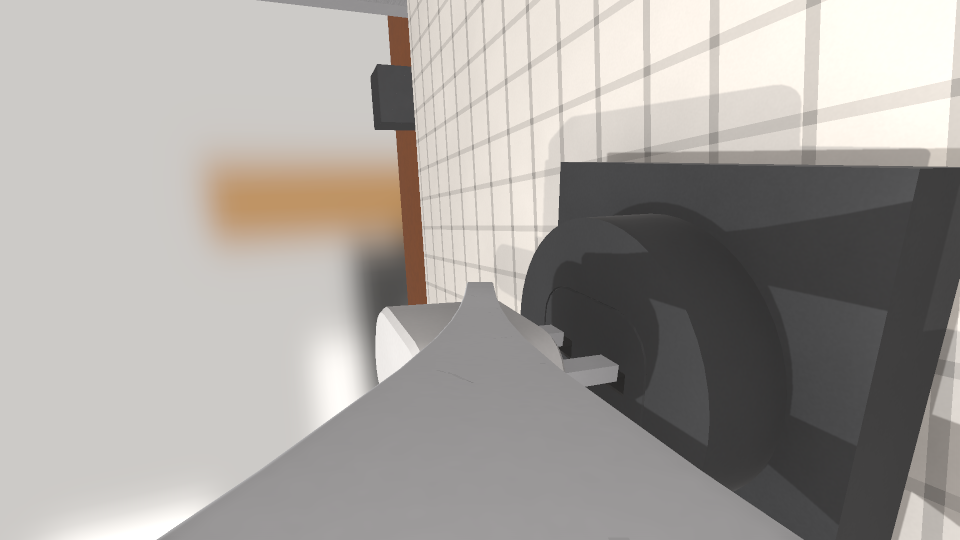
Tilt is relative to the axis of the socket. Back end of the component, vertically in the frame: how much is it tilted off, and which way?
3°, up
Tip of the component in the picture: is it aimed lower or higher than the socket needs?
lower
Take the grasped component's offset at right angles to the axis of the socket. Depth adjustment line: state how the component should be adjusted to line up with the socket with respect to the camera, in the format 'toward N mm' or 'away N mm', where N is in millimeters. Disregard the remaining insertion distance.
away 4 mm
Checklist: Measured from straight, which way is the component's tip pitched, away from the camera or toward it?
The tip is pitched 3° away from the camera.
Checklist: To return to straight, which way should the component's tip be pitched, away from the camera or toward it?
The tip should be pitched 3° toward the camera.
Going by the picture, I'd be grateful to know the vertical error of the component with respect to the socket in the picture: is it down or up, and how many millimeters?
Up, 3 mm
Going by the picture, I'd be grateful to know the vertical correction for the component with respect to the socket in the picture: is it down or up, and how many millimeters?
Down, 3 mm
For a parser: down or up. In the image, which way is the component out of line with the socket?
up
